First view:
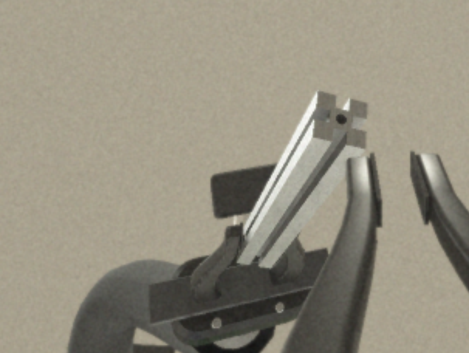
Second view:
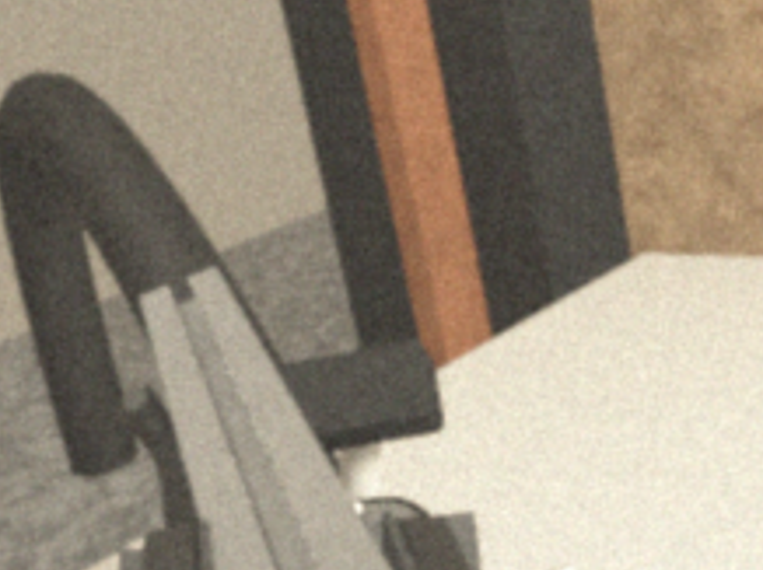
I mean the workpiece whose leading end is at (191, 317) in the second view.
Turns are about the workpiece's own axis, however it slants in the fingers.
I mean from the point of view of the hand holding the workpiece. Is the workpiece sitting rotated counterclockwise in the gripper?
yes
